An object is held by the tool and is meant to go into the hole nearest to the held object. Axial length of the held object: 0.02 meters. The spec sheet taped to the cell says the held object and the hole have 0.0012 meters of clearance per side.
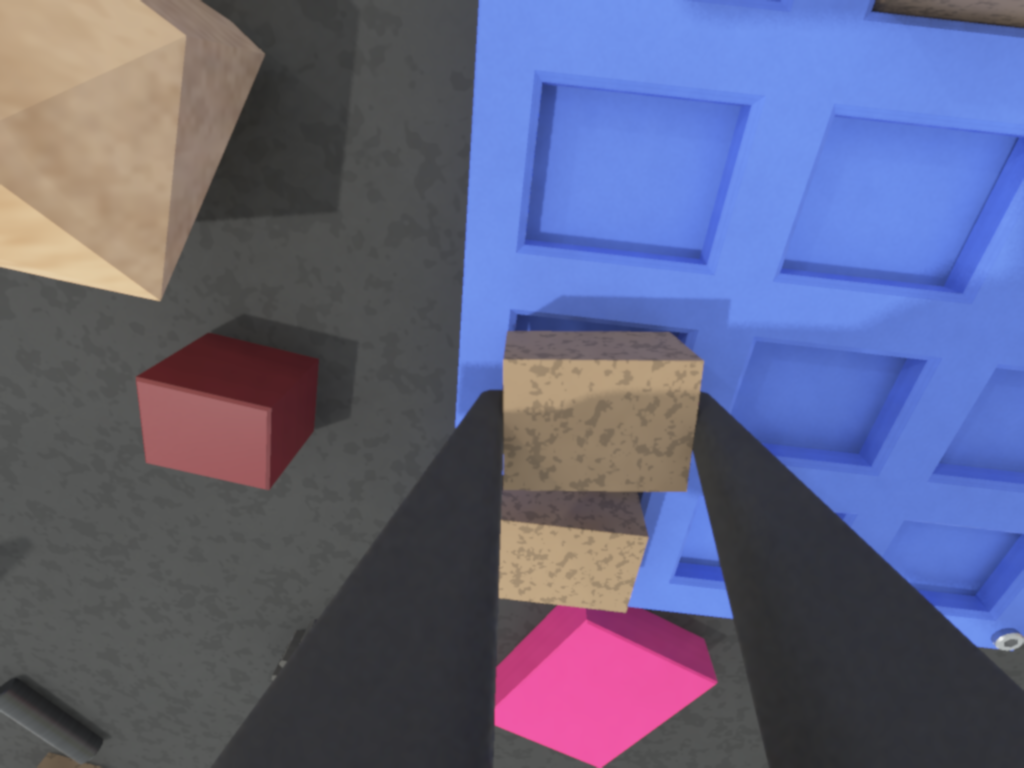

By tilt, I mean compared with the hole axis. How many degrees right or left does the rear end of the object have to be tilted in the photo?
4° left.
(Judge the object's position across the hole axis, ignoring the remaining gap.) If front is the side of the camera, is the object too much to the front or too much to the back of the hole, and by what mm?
Too much to the front, 1 mm.
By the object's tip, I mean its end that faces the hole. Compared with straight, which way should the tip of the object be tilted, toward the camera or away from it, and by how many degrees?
Toward the camera, 7°
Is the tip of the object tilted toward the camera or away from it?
away
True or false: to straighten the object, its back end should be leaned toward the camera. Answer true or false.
false
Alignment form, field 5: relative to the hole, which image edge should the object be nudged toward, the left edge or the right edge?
Right edge
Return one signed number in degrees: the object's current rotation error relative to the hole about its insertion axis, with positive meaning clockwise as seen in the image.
-6
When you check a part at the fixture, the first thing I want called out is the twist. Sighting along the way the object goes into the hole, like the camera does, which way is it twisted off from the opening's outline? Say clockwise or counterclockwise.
counterclockwise
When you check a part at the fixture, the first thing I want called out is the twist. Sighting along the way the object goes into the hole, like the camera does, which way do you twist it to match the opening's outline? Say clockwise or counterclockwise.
clockwise
